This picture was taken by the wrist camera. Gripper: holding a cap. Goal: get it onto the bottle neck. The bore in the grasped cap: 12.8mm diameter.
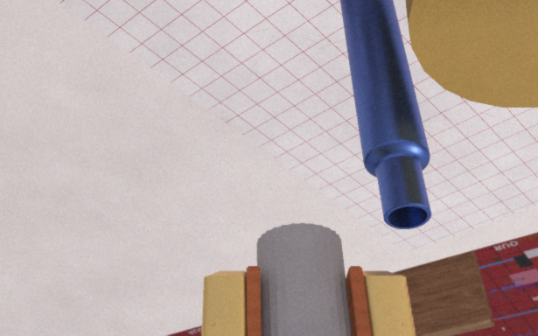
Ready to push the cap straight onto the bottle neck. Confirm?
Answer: No. Swing the cap's back end 4° toward the camera, pivoting on its leading end. Shift the cap 24.5 mm right and 35.4 mm away from the camera. Then guide it straight on.
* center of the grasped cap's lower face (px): [298, 243]
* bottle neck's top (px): [407, 217]
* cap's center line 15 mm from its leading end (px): [304, 320]
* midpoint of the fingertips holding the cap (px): [301, 283]
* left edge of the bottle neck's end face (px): [383, 219]
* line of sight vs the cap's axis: 64°
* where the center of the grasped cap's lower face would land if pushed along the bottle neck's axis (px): [293, 141]
